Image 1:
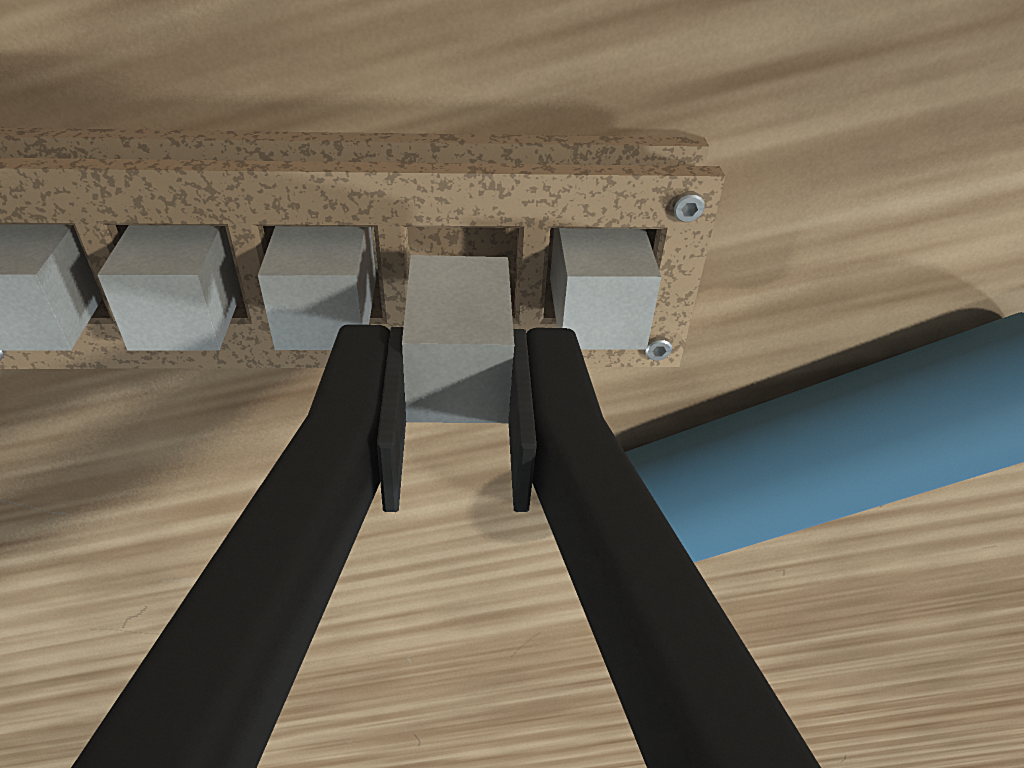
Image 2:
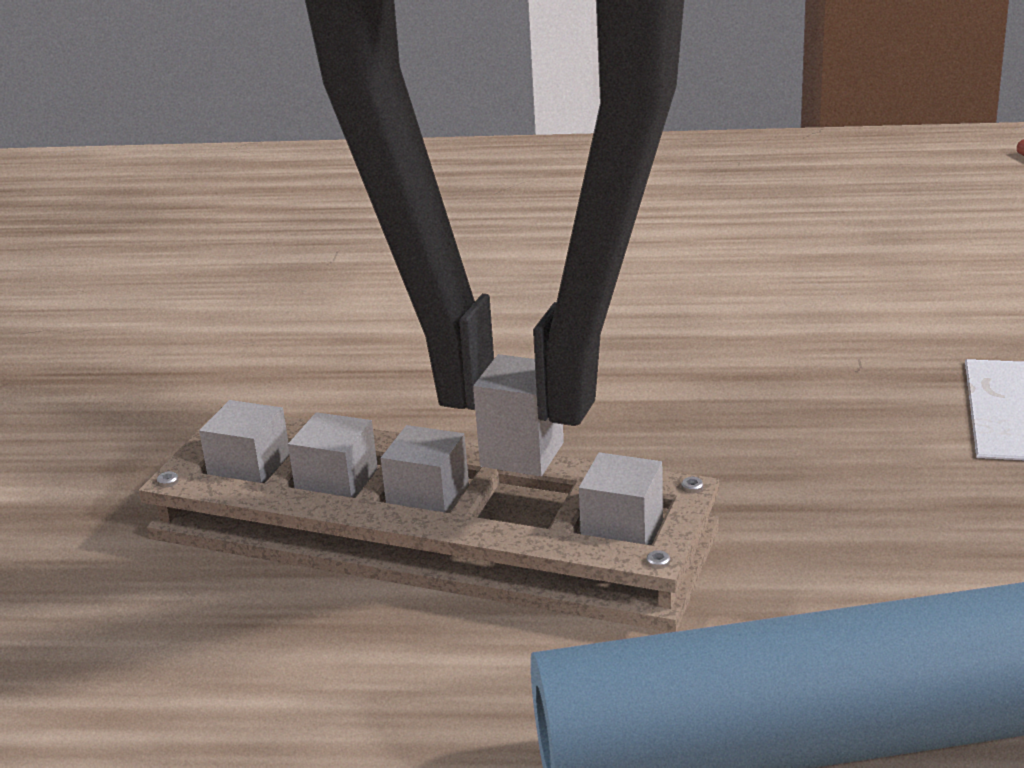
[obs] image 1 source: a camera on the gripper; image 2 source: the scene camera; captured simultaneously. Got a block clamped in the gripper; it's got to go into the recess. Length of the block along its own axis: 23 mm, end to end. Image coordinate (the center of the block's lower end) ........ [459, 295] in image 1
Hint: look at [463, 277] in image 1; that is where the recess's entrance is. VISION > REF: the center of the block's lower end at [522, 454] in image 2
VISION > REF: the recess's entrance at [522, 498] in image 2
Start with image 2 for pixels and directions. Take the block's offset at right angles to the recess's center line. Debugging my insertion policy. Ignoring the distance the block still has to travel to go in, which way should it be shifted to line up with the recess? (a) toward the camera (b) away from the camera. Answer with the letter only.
a

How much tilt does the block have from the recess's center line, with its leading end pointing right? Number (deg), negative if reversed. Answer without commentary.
0

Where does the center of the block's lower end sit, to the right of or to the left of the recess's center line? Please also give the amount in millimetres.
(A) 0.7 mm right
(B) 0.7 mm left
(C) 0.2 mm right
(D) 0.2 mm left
A

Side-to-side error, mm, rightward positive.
0.7 mm

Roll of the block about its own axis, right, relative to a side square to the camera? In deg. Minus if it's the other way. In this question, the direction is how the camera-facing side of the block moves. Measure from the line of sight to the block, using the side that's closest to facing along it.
-23
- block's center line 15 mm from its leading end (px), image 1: [458, 351]
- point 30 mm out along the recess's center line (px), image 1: [462, 386]
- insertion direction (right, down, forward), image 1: [-0.04, -0.67, 0.74]
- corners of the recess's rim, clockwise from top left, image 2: [498, 470], [573, 482], [547, 526], [469, 514]
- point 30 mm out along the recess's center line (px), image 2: [515, 394]
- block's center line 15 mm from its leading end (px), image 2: [518, 402]
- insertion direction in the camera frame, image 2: [0.06, 0.87, 0.50]
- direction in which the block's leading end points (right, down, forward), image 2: [0.06, 0.86, 0.50]
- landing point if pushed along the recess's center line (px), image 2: [524, 490]
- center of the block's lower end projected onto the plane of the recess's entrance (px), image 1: [459, 261]
